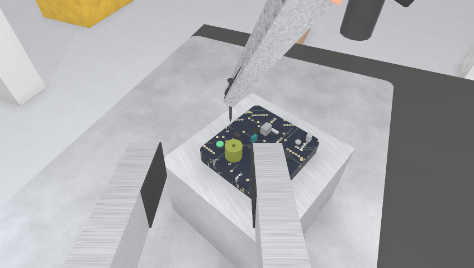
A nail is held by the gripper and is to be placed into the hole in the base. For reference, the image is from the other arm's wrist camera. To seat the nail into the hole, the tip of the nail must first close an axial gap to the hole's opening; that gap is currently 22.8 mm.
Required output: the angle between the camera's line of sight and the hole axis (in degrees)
41°
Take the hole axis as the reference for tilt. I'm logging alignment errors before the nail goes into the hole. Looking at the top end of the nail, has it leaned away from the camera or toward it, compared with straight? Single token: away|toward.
away
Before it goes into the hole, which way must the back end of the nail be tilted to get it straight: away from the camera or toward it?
The back end must be tilted 6° toward the camera.
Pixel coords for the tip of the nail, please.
[230, 121]
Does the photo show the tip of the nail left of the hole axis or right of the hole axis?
Left
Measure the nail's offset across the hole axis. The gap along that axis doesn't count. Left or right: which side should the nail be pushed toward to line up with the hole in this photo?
right
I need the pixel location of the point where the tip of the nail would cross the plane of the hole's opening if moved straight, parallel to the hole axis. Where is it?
[230, 143]
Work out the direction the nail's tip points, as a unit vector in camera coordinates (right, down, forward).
[-0.01, 0.76, 0.65]
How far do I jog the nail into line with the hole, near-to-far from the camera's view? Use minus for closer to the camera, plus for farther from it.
-1.8 mm
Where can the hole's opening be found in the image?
[233, 145]
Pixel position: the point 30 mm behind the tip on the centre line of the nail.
[230, 83]
